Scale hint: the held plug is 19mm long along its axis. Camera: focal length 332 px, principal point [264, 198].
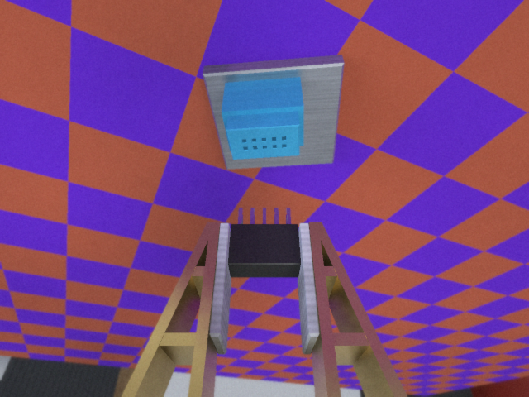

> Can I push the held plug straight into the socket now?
Not yet. Turn the held plug 4.9° anticlockwise, as seen from its rear end. Then guide it straight in.
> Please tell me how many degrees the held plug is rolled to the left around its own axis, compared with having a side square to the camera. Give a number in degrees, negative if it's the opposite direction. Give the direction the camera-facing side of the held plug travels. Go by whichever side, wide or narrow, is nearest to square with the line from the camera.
0.0
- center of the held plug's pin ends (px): [264, 212]
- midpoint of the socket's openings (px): [264, 143]
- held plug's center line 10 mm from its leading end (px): [264, 241]
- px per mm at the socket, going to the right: 2.8
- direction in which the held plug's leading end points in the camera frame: [0.00, -0.78, 0.63]
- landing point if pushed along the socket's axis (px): [264, 143]
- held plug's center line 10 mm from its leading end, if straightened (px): [264, 241]
